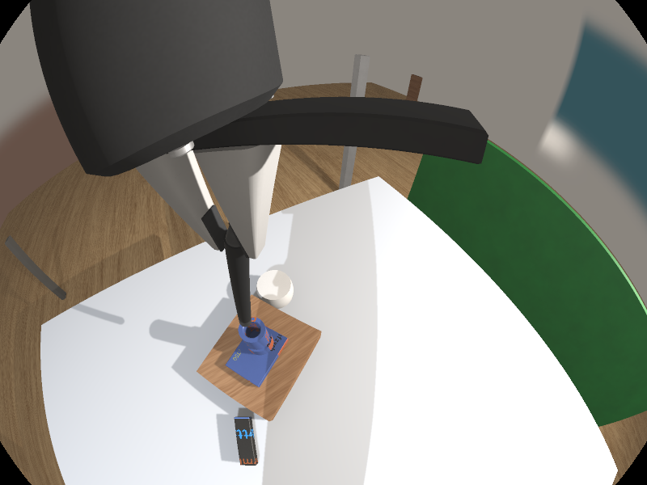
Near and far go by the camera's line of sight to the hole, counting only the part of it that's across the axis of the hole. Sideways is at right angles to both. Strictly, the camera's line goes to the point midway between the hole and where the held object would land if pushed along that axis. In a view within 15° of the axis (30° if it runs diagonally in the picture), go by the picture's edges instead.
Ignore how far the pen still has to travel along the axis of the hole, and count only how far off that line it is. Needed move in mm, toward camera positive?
-3.6 mm
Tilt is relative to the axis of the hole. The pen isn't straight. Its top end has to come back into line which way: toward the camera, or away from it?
away
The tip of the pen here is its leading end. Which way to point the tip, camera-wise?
Toward the camera.
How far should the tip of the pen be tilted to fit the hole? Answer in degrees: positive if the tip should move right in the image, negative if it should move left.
+7°
